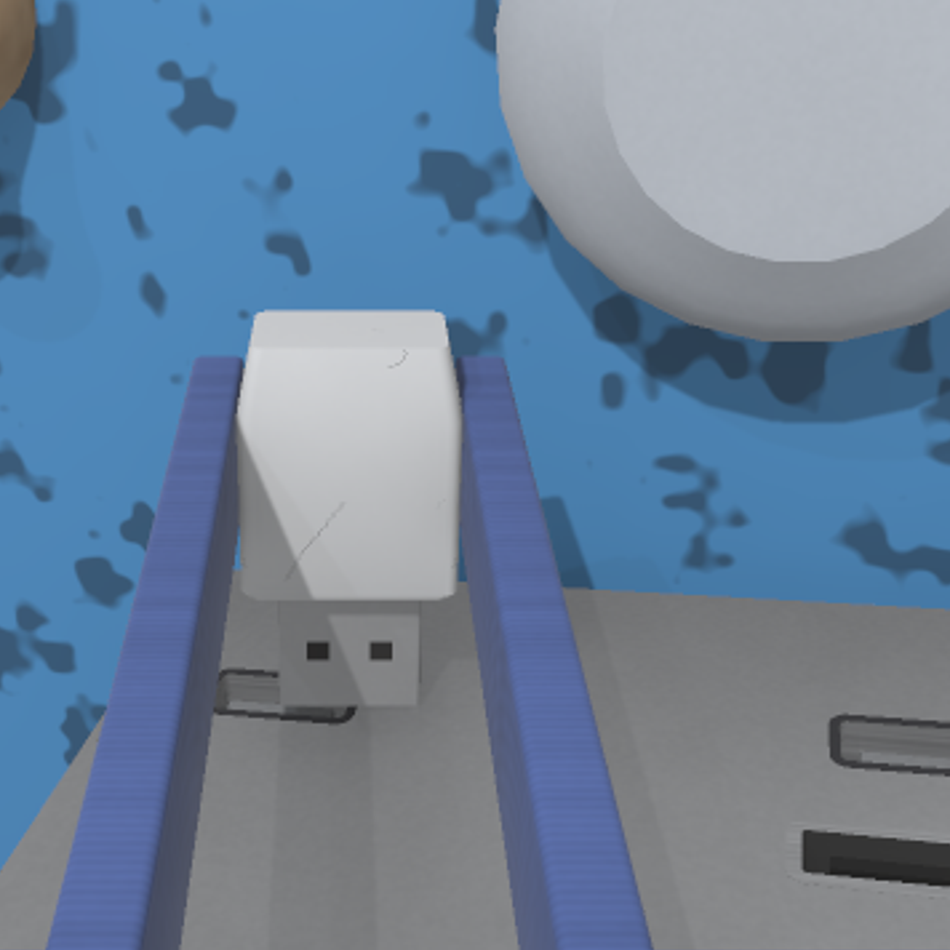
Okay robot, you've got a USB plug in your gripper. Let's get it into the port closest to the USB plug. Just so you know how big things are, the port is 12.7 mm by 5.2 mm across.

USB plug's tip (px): (349, 692)
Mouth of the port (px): (281, 695)
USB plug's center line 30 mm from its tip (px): (349, 375)
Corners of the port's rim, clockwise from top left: (224, 673), (357, 683), (342, 718), (205, 707)
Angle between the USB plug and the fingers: 90.0 degrees
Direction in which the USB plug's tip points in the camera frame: [0.00, 0.91, 0.41]
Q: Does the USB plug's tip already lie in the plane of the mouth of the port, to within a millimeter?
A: Yes
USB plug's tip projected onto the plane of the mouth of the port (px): (350, 700)
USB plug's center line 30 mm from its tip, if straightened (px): (312, 380)
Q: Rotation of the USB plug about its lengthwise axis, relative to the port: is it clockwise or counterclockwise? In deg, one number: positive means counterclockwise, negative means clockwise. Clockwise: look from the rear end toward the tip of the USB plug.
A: 15.1
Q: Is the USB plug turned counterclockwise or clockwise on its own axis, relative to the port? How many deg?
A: Counterclockwise, 15.1 degrees
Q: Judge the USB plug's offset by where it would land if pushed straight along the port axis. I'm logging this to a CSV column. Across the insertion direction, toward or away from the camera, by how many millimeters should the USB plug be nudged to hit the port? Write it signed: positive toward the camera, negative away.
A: -2.1
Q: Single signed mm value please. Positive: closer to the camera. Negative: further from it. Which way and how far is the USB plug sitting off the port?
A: 2.1
